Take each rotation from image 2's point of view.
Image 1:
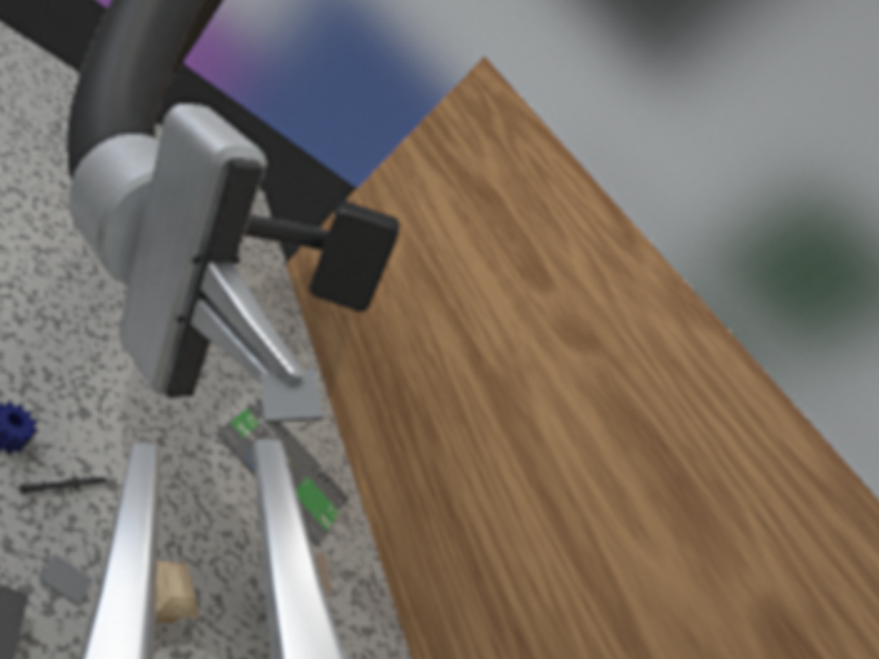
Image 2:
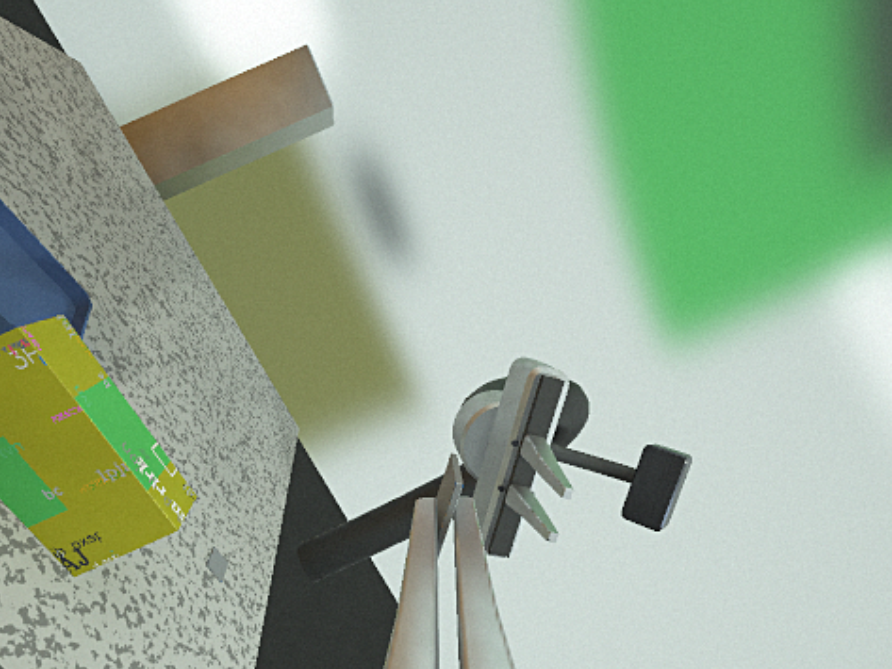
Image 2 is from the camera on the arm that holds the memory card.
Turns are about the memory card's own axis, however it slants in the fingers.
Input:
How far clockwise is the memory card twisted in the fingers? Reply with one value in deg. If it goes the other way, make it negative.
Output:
19
